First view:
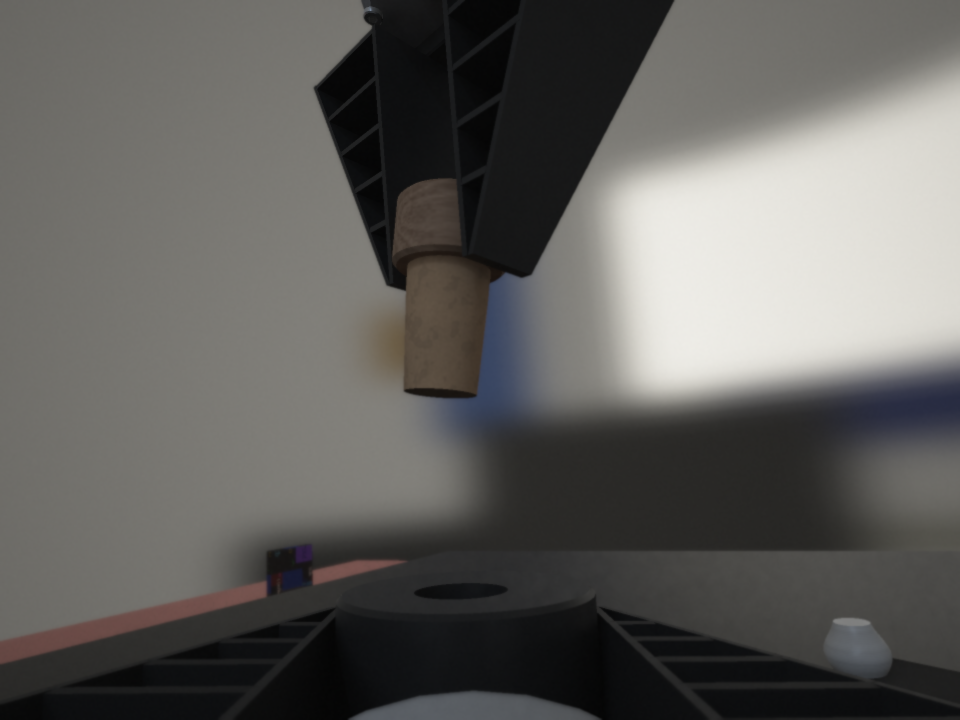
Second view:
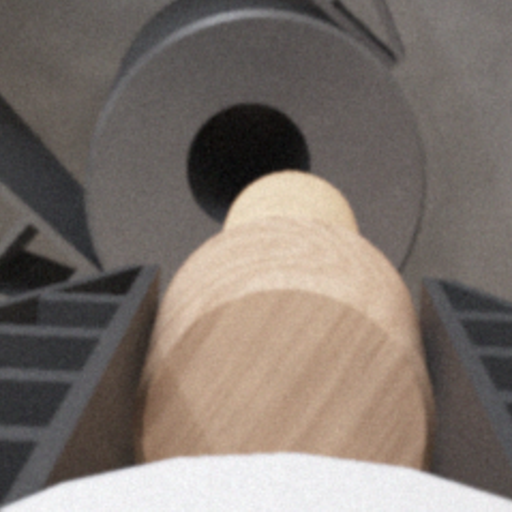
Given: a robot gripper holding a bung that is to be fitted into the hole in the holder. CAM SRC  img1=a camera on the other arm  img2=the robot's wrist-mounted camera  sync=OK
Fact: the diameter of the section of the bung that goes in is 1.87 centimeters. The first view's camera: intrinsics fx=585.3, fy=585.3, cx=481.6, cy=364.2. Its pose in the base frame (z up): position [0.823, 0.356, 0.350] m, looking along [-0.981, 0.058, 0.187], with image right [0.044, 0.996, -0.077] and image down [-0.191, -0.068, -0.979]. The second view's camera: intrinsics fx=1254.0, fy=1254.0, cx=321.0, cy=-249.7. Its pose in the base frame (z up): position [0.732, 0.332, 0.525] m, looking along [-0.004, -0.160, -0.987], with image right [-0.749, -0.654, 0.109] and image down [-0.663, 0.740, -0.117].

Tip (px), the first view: (440, 393)
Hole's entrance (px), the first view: (461, 590)
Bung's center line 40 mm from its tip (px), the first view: (452, 222)
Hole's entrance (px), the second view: (248, 166)
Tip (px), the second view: (290, 239)
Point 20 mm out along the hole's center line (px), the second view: (253, 203)
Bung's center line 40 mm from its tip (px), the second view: (285, 404)
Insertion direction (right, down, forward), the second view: [-0.09, 0.07, 0.99]
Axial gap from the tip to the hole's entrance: 40.7 mm
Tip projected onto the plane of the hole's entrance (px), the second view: (273, 155)
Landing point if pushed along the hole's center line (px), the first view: (443, 589)
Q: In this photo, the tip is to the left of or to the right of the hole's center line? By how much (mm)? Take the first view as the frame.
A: Left, 3.6 mm
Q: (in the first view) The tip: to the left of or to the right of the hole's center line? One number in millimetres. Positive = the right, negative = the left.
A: -3.6
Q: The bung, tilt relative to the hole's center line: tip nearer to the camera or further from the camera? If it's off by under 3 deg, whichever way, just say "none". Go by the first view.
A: none
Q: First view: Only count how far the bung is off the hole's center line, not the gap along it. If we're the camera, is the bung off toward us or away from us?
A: away from us
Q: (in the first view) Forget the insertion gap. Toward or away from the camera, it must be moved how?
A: Toward the camera
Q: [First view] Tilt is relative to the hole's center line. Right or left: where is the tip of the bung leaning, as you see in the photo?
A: left
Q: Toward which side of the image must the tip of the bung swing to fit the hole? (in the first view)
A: Right
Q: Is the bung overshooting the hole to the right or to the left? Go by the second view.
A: right
